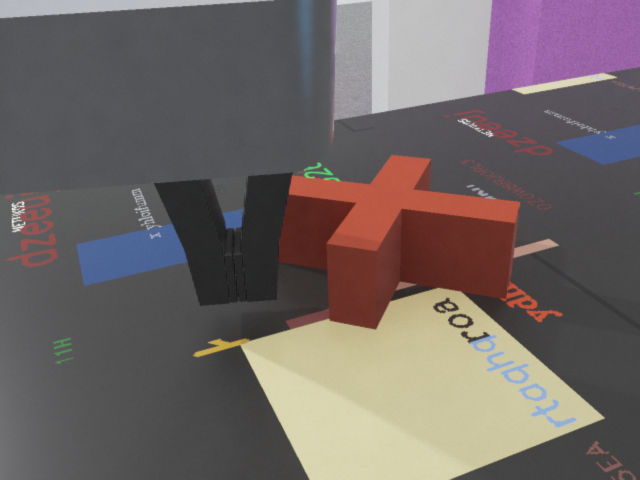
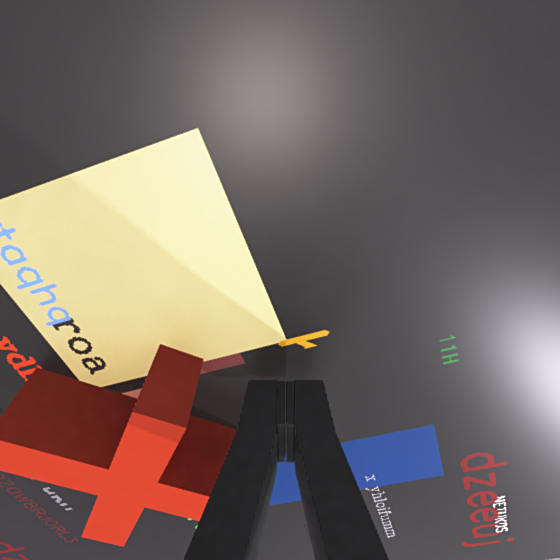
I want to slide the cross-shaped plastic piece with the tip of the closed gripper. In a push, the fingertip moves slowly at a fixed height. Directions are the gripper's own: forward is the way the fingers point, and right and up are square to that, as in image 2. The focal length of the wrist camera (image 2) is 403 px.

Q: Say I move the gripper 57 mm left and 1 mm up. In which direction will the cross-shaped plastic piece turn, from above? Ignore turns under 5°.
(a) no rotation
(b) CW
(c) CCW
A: c

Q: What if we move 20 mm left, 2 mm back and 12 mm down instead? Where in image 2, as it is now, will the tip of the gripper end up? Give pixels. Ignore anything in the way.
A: (225, 427)
